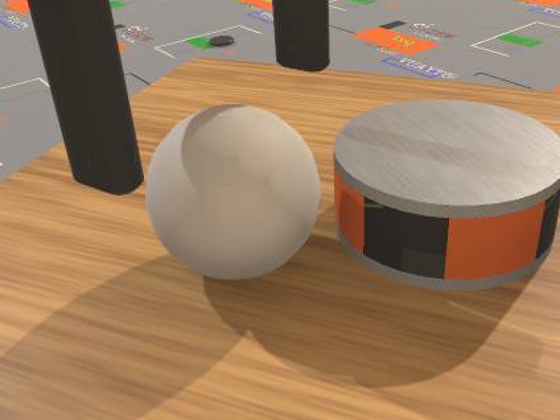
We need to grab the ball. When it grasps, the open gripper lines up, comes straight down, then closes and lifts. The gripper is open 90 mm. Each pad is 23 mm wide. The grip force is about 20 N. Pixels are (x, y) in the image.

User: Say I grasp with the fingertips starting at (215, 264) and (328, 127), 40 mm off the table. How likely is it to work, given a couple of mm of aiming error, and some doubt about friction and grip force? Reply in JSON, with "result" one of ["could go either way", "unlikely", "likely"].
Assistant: {"result": "could go either way"}
